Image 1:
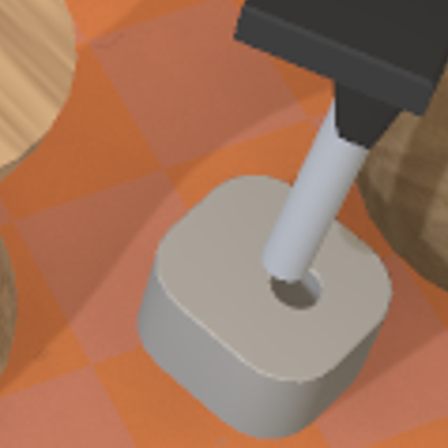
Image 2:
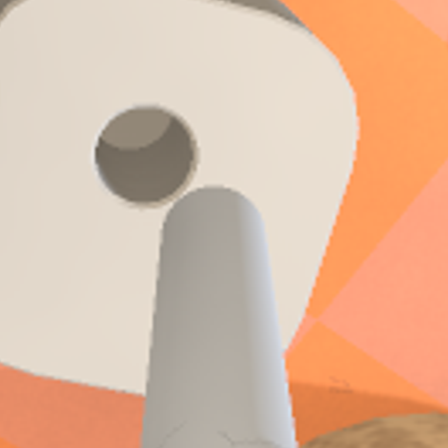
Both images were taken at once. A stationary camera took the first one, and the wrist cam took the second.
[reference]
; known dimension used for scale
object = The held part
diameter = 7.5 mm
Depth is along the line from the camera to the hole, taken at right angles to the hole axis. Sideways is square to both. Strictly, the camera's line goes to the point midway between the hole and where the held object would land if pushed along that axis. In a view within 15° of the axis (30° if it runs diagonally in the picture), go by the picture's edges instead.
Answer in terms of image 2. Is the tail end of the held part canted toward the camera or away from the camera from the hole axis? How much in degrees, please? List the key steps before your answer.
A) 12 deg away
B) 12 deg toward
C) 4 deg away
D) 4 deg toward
Leading end at (213, 237)
30 mm back along its center line: (217, 424)
If it were straight, that would be at (291, 444)
The difference has a component of 40.0 px toward the camera
At about 17.17 px/mm, that's 40.0 / 17.17 = 2.3 mm
Its tail end leans asin(2.3 / 30) = 4° that way, so its leading end points away from the camera
Answer: D
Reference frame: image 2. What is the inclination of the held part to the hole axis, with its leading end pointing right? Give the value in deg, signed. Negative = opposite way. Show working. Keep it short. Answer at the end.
Leading end at (213, 237)
30 mm back along its center line: (217, 424)
If it were straight, that would be at (291, 444)
The difference has a component of 63.2 px left
At about 19.82 px/mm, that's 63.2 / 19.82 = 3.2 mm
Its tail end leans asin(3.2 / 30) = 6° that way, so its leading end points right
Answer: 6
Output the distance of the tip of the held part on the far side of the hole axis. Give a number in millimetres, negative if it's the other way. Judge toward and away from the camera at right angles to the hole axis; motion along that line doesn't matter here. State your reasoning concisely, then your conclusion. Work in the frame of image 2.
Image 2: leading end at (213, 237), hole at (144, 157)
Image 1: leading end at (284, 261), hole at (297, 285)
Let g be the gap along the axis, d the offset away from image 2's camera, and s the offset to the right in image 2
s ≈ 3.0 mm
In image 2 it looks 6.7 mm out along the axis: 0.3 g + 0.95 d - 0.05 s = 6.7
In image 1 it looks 2.8 mm out along the axis: 0.53 g - 0.18 d - 0.83 s = 2.8
Solving: g = 11.2 mm, d = 3.7 mm
Answer: 3.7
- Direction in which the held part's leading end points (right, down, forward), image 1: [-0.12, 0.71, 0.70]
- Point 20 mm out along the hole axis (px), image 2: (170, 248)
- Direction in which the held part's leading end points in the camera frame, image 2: [0.01, -0.41, 0.91]
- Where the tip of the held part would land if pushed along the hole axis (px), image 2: (195, 188)
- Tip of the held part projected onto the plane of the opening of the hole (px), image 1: (271, 296)
